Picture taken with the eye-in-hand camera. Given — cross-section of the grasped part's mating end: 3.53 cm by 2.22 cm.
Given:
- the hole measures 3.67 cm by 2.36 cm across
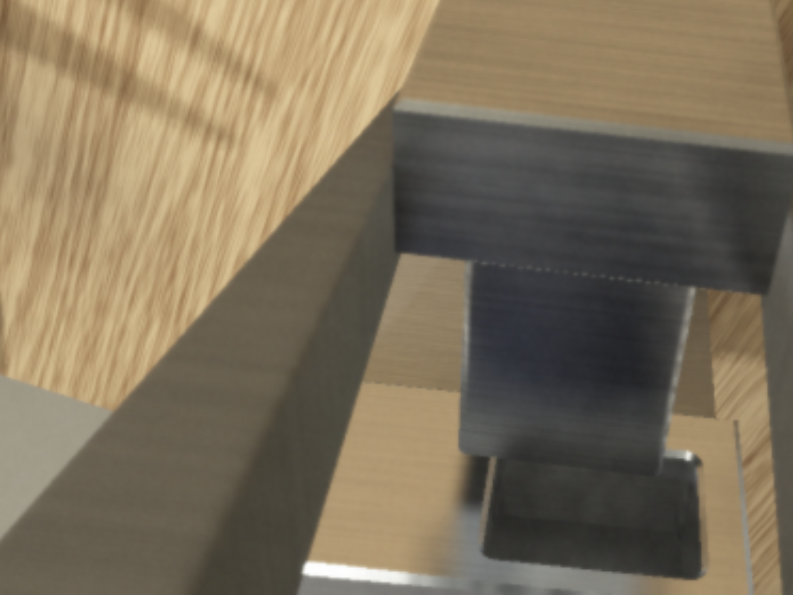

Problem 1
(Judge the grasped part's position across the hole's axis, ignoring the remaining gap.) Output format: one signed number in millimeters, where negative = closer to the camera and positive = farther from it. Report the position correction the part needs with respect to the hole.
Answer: -12
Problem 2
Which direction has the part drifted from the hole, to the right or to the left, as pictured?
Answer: It has drifted to the left.
